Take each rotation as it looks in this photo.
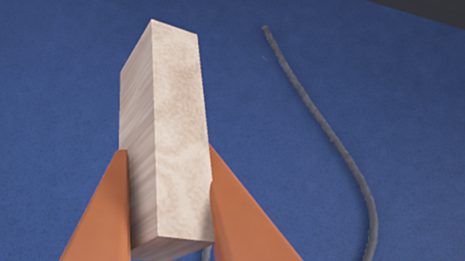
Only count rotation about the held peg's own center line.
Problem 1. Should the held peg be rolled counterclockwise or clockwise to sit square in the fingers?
counterclockwise
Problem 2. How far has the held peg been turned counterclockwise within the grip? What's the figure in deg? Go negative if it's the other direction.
-27
